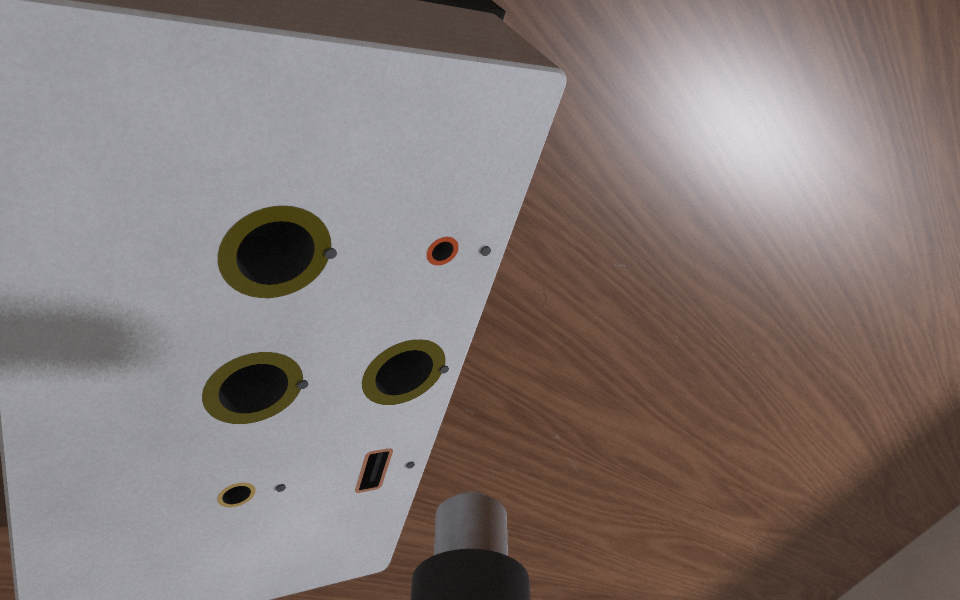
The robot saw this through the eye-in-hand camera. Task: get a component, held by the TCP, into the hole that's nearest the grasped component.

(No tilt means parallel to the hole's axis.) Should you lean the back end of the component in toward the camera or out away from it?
away
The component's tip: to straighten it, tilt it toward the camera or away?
Toward, by 10°.
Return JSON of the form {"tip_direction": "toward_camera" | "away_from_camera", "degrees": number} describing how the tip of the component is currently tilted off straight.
{"tip_direction": "away_from_camera", "degrees": 10}
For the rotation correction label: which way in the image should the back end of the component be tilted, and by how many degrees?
Right, 23°
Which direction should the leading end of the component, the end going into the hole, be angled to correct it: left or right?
left
